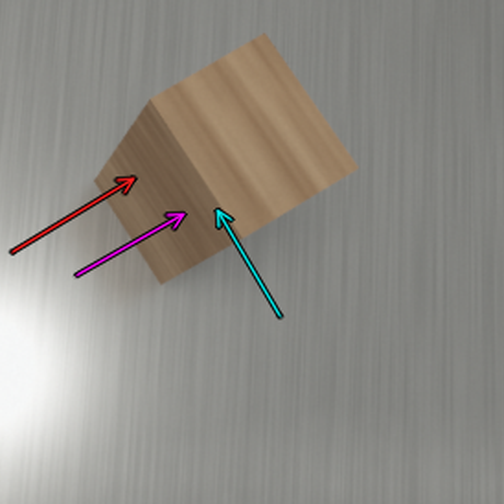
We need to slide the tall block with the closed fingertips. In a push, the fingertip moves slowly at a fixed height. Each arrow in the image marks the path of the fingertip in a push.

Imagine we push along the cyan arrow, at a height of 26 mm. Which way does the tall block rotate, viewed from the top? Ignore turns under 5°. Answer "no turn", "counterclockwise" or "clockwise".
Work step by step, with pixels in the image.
The push goes from (280, 316) to (217, 210).
In the image, it goes mostly up.
The center of mass is at (206, 175). Projected to the push's height, it's at (200, 180).
The push's line passes through the center of mass.
Pushing up, through the center of mass, slides it with almost no turn.
Answer: no turn
